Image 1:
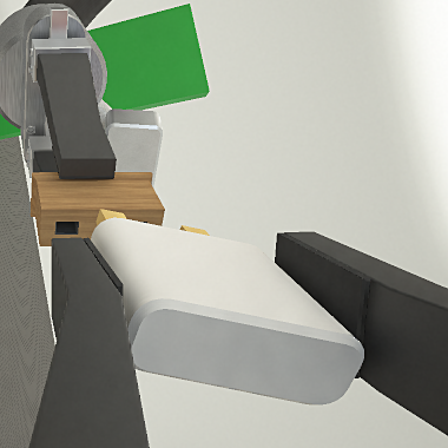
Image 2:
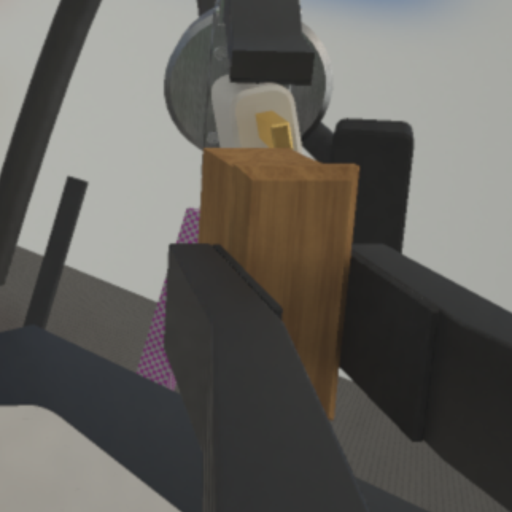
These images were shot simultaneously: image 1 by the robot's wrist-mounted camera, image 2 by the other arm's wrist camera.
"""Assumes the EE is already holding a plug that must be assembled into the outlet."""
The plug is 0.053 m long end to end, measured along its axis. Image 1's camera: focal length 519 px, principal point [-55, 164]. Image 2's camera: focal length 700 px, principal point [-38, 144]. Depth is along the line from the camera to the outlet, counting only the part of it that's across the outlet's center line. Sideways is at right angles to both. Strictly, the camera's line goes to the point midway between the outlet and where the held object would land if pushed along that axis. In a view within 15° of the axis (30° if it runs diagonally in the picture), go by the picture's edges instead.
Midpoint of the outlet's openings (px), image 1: [100, 228]
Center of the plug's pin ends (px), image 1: [149, 225]
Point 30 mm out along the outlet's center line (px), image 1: [120, 289]
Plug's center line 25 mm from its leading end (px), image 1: [184, 273]
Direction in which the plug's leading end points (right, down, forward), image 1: [0.06, -0.32, 0.94]
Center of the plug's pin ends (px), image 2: [289, 184]
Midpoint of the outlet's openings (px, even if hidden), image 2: [238, 250]
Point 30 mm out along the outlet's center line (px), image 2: [193, 206]
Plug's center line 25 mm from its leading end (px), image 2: [265, 159]
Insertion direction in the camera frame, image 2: [-0.04, 0.19, -0.98]
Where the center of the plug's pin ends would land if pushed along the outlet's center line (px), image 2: [352, 221]
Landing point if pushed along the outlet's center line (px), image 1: [125, 174]
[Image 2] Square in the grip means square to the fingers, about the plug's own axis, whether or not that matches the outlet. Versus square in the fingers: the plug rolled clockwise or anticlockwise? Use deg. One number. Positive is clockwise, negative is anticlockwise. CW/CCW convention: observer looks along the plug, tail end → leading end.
13
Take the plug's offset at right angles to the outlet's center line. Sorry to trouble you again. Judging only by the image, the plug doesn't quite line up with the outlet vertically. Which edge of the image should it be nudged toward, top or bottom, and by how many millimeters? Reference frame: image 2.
Bottom, 5.8 mm
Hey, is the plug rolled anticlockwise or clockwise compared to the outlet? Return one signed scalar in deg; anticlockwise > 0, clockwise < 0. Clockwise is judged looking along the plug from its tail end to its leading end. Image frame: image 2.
-13
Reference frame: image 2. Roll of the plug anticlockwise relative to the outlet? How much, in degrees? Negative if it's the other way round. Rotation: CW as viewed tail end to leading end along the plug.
-13
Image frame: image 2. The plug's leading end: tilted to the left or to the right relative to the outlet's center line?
Left
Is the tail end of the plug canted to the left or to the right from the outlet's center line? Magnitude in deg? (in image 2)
Right, 9°
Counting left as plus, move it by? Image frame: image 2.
20.7 mm
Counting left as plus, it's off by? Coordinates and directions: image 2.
-20.7 mm
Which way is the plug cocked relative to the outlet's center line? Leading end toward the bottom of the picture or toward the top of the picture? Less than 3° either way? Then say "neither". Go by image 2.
neither
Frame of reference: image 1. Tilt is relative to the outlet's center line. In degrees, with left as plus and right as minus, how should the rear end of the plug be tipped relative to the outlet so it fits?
+5°
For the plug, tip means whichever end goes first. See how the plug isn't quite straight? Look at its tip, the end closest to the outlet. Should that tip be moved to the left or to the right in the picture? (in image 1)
Right
